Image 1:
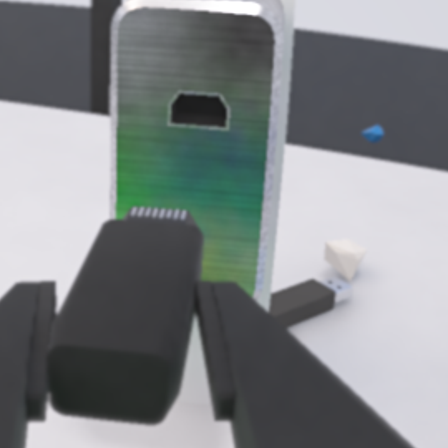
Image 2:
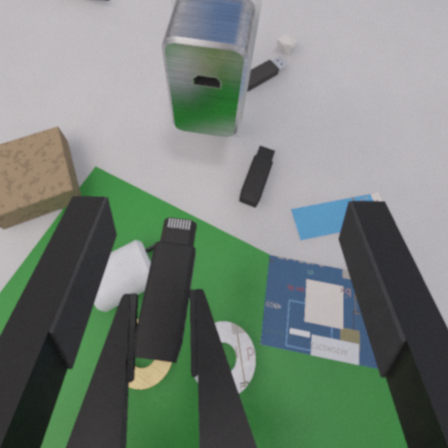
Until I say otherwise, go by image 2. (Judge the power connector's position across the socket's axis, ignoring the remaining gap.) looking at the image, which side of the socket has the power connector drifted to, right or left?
right

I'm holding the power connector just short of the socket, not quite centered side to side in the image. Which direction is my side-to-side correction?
Leftward.

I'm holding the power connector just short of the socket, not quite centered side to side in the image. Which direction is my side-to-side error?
Rightward.

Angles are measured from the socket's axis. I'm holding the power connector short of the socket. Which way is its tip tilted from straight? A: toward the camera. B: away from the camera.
B

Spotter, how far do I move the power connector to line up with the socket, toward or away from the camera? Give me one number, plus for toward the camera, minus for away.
-1.7 mm

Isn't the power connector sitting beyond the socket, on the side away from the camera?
No
